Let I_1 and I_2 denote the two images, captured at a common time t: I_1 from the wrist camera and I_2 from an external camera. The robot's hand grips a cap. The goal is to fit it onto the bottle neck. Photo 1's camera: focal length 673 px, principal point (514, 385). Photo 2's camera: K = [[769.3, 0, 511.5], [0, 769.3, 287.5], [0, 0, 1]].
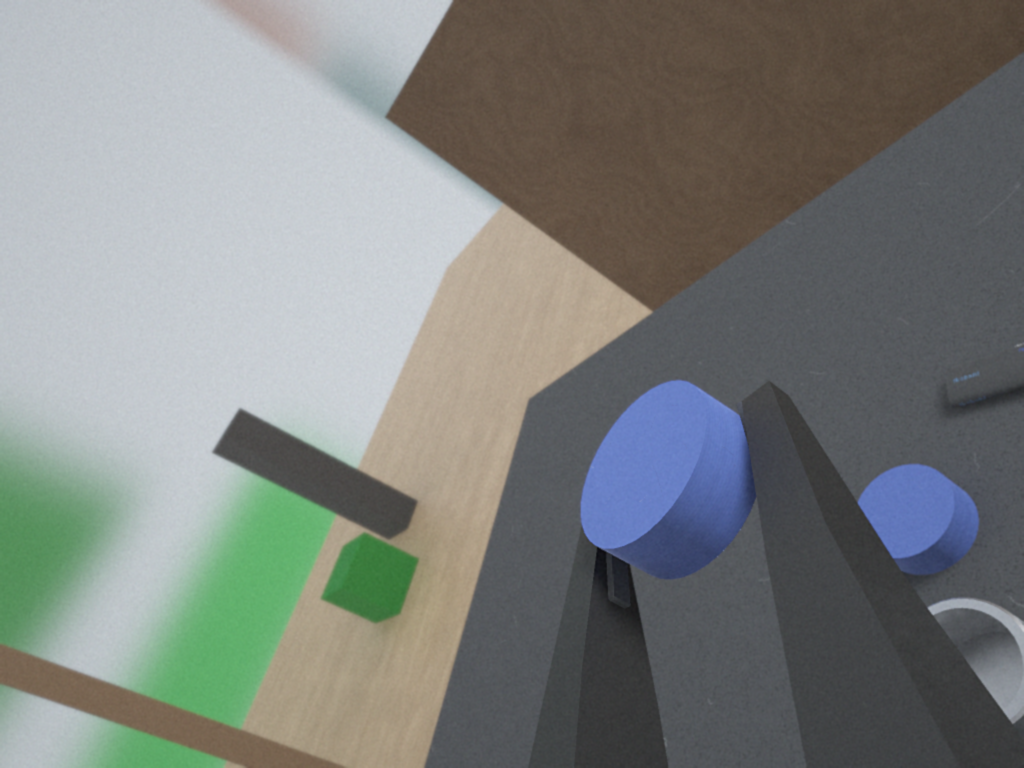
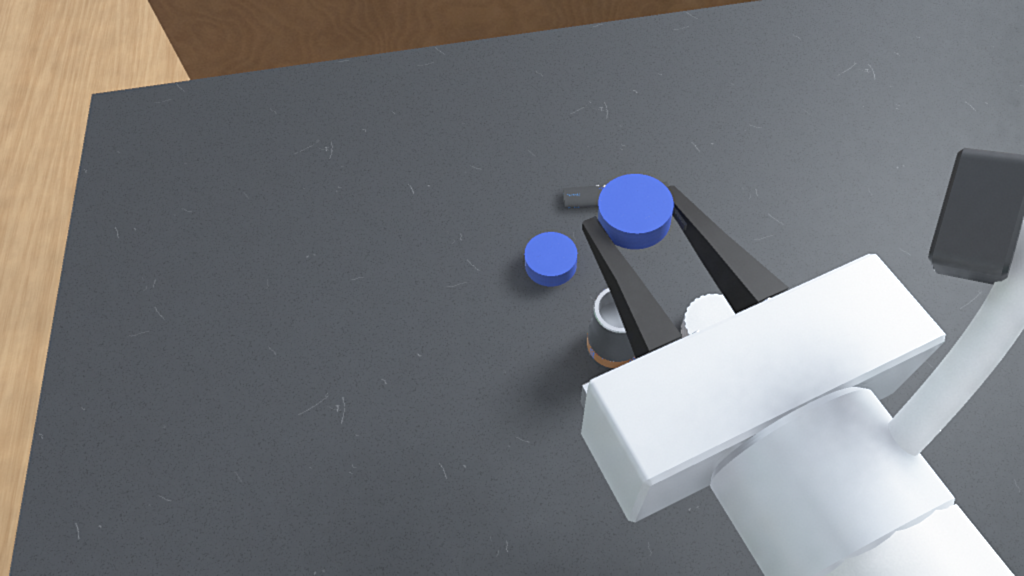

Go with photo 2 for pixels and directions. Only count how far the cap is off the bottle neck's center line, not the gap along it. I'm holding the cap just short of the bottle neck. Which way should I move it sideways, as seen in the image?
Right.

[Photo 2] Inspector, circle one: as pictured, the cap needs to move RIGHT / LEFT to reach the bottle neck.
Right

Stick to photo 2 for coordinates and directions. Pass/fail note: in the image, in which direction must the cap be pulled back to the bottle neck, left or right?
Right

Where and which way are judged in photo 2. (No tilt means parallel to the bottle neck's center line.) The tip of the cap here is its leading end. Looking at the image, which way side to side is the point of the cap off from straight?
Right

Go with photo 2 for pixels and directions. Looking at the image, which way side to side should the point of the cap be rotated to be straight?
Left

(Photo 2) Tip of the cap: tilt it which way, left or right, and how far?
2.2° to the left
